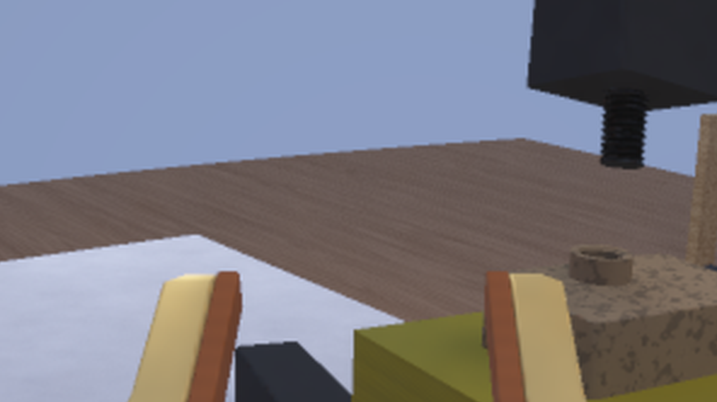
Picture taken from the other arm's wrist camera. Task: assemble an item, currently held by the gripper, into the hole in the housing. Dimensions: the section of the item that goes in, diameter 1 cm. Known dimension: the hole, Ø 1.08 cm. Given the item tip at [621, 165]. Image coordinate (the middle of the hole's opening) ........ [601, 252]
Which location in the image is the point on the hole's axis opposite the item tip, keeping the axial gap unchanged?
[612, 138]
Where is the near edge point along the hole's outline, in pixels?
[601, 257]
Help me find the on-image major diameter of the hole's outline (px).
42 px
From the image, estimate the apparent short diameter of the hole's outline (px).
10 px
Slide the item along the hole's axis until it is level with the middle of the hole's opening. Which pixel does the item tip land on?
[609, 298]
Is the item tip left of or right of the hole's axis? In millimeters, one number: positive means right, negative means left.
2.7
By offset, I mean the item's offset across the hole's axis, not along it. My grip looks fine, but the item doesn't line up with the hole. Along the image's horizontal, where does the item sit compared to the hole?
To the right of it.
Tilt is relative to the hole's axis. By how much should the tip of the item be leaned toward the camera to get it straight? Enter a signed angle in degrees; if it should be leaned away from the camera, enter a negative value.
-17.9°
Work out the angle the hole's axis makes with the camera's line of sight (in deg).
76.6°
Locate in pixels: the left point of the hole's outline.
[580, 250]
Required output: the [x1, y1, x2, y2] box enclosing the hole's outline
[580, 247, 622, 257]
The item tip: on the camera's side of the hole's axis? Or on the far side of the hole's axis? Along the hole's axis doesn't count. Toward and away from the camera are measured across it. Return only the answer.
Camera's side
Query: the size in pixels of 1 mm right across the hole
3.9
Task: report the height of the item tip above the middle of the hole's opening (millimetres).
29.4 mm
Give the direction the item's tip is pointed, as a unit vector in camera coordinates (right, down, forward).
[-0.08, 1.00, 0.01]
